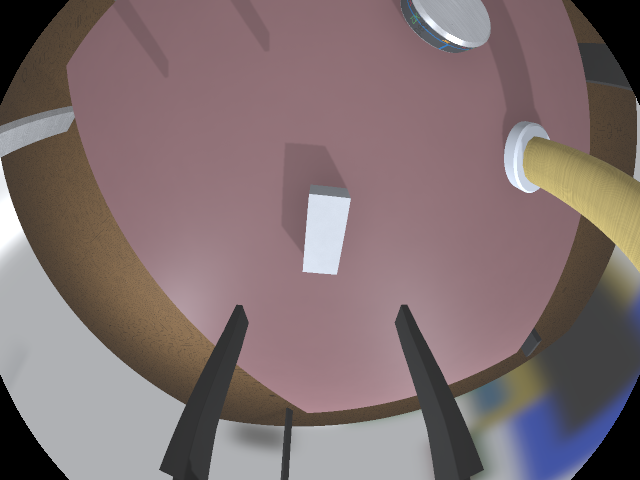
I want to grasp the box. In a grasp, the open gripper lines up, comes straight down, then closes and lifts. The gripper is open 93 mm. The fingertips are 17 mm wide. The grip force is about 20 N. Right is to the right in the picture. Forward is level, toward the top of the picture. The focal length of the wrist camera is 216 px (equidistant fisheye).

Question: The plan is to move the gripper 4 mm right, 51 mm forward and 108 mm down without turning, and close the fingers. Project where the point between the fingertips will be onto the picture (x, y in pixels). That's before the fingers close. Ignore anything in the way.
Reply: [326, 180]

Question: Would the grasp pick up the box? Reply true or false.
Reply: false
